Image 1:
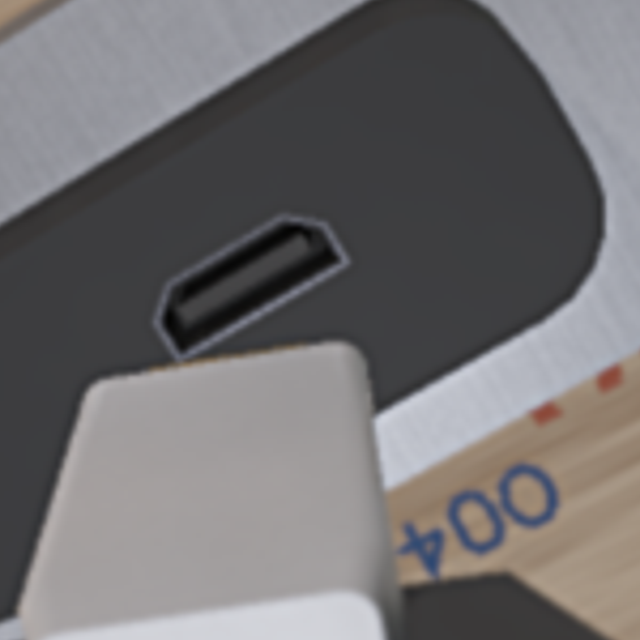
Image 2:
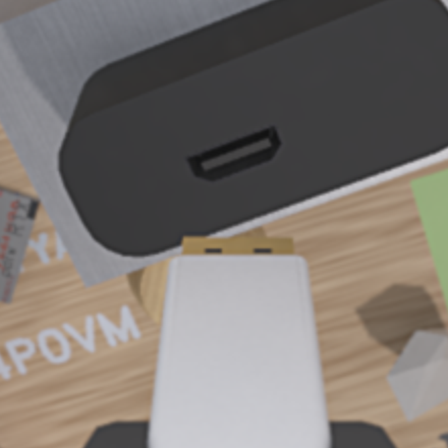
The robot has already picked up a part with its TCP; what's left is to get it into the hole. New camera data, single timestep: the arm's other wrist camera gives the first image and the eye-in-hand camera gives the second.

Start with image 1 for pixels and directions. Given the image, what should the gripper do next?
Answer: Twist the part 21 degrees anticlockwise, as seen from its rear end. Then push it straight in.
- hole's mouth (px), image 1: (243, 281)
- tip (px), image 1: (234, 389)
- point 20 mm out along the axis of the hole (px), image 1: (236, 342)
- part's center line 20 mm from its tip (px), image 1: (227, 481)
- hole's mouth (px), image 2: (236, 156)
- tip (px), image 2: (237, 251)
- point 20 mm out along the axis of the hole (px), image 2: (238, 208)
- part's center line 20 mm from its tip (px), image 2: (238, 330)
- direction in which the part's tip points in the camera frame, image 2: [0.00, -0.46, 0.89]
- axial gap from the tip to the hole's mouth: 3.32 cm
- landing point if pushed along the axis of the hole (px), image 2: (234, 157)
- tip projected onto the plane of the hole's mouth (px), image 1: (246, 279)
